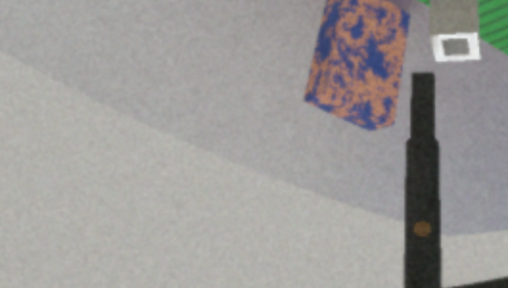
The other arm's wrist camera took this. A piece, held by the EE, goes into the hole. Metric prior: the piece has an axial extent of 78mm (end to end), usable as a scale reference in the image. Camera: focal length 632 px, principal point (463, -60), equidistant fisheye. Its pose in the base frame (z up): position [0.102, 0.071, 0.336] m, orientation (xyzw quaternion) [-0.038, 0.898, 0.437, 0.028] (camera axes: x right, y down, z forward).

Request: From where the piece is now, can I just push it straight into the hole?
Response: Not yet. Tilt the piece's rear end 10 degrees further from the camera, pivoting on its tip. Turn it 7 degrees anticlockwise, as seen from its rear end. Shift the piece 6.1 mm to the right and 9.8 mm nearer to the camera. Then slide it straight in.
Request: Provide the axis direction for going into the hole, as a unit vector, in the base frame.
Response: [0.10, 0.00, -0.99]
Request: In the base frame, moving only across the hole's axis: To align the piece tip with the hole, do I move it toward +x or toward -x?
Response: -x
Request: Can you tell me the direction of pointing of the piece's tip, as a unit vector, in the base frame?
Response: [0.11, 0.17, -0.98]
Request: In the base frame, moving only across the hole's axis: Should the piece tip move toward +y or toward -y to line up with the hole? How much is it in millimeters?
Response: -y, 9.9 mm
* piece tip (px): (423, 81)
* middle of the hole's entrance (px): (455, 47)
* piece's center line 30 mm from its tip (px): (423, 225)
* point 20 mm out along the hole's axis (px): (457, 152)
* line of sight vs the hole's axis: 62 degrees
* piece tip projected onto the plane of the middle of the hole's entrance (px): (423, 71)
